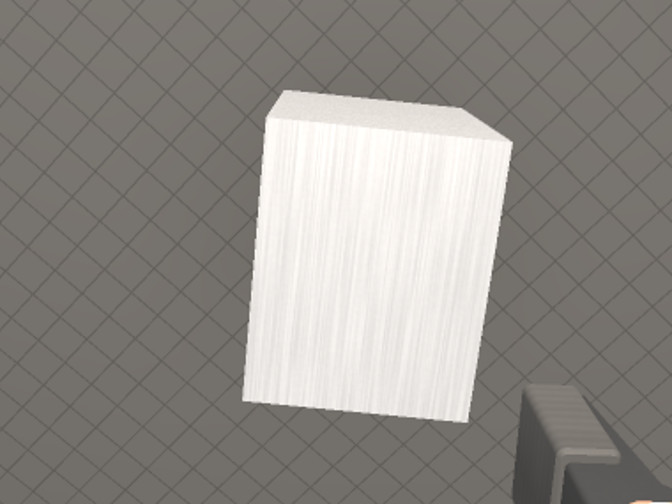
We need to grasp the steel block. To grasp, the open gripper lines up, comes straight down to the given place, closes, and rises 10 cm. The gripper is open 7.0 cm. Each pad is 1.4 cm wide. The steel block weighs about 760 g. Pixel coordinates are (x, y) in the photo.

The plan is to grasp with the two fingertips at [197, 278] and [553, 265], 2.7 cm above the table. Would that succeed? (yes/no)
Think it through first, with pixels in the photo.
Way in: clear.
The fingers overlap it by 2.2 cm from their tips.
Width at the pads: 4.1 cm
Once gripped, the pads press on it about 5° from head-on.
Weight: about 760 g
Center of mass: [365, 236], 0.7 cm horizontally from the middle of where it's gripped
The pads can hold that.
Answer: yes
